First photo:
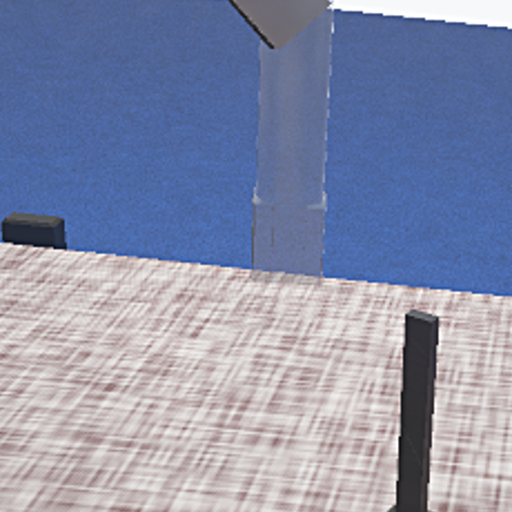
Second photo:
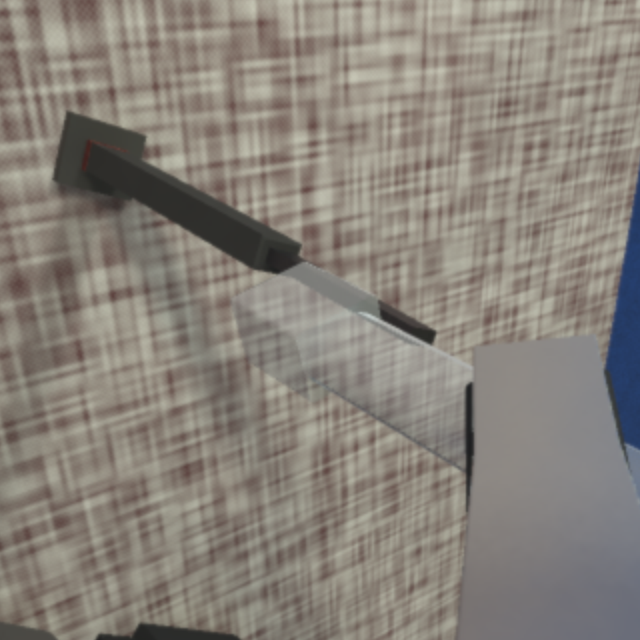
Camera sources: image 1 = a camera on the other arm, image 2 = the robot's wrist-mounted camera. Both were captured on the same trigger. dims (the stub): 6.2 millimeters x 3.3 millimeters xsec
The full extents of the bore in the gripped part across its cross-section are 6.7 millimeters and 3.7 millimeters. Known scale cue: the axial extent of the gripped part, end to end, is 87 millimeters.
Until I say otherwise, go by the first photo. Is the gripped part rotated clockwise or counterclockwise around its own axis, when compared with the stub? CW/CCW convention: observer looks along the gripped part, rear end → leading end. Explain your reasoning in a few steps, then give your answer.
Across its leading end, its midline runs from (252, 271) to (321, 276)
Matched to the stub, that would run from (259, 264) to (315, 282)
So it's rolled about 34° counterclockwise
So: Counterclockwise
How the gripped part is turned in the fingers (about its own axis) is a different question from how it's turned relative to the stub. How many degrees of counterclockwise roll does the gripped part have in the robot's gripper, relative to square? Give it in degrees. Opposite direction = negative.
-3
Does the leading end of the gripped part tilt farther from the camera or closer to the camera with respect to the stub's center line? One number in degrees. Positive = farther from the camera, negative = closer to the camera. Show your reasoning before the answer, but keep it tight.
Leading end at (287, 273)
30 mm back along its center line: (292, 133)
If it were straight, that would be at (286, 133)
The difference has a component of 0.5 px farther from the camera
At about 1.42 px/mm, that's 0.5 / 1.42 = 0.4 mm
Its rear end leans asin(0.4 / 30) = 1° that way, so its leading end points closer to the camera
So: -1
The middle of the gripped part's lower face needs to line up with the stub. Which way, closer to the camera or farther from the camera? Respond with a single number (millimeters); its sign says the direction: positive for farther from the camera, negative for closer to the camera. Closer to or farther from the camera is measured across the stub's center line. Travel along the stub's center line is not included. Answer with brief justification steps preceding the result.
The first photo: leading end at (287, 273), stub at (422, 315)
The second photo: leading end at (276, 311), stub at (422, 337)
Let g be the gap along the axis, d the offset away from the first photo's camera, and s the offset to the right in the first photo
s ≈ -27.8 mm
In the first photo it looks 6.9 mm out along the axis: 0.91 g + 0.41 d + 0.03 s = 6.9
In the second photo it looks -21.5 mm out along the axis: 0.73 g - 0.48 d + 0.48 s = -21.5
Solving: g = 0.5 mm, d = 17.8 mm
So: -17.8
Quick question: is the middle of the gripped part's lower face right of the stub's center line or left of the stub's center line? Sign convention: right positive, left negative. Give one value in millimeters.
-27.8
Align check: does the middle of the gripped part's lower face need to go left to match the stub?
No
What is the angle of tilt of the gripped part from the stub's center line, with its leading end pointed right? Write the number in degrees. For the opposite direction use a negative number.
-2
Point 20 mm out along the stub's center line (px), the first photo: (427, 220)
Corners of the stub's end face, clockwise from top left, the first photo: (405, 314), (413, 308), (439, 316), (431, 321)
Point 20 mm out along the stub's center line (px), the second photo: (499, 380)
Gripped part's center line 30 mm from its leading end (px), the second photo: (405, 382)
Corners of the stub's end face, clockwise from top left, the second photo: (413, 327), (437, 331), (431, 347), (407, 344)
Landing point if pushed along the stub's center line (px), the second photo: (275, 310)
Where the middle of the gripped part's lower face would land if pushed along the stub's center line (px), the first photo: (287, 275)
